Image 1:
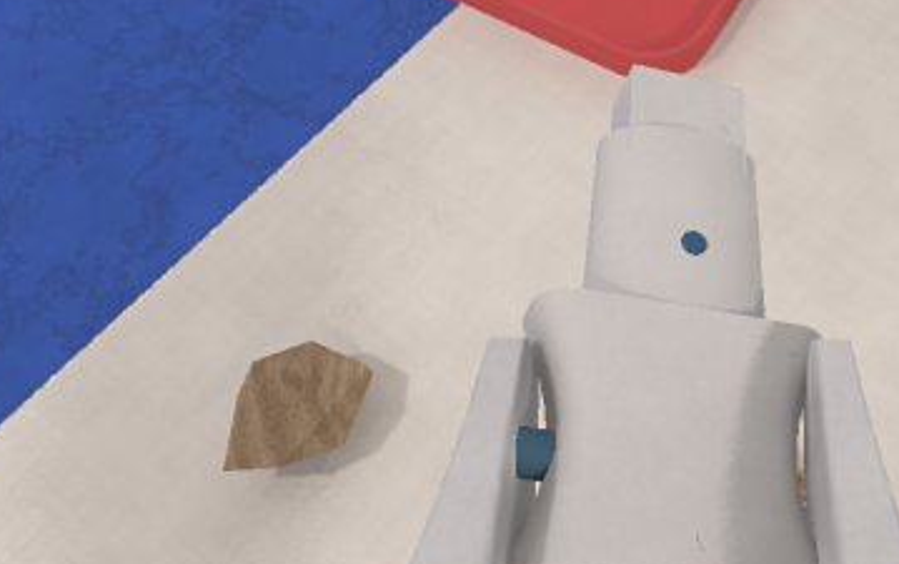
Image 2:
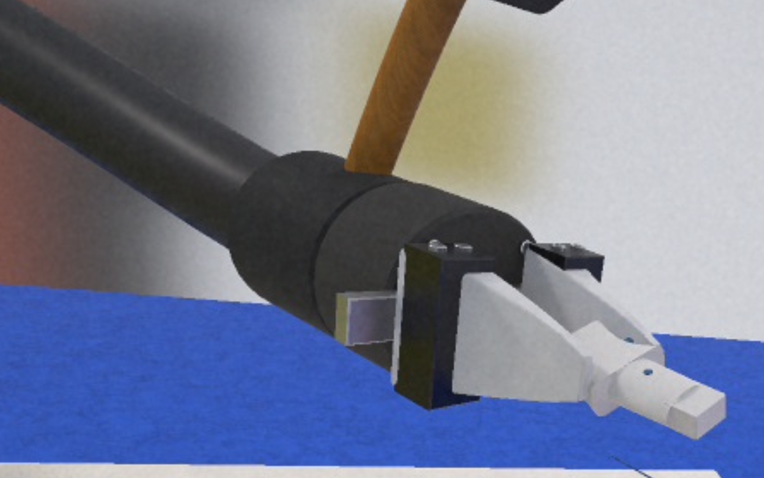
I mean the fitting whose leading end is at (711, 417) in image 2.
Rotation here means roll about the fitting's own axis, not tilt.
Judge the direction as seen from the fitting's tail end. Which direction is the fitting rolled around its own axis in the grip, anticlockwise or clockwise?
Clockwise
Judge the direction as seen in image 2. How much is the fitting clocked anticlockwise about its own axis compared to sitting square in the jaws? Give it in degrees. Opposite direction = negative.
19
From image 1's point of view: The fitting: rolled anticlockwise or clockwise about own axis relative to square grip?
Clockwise
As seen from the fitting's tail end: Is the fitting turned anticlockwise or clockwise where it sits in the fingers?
Clockwise
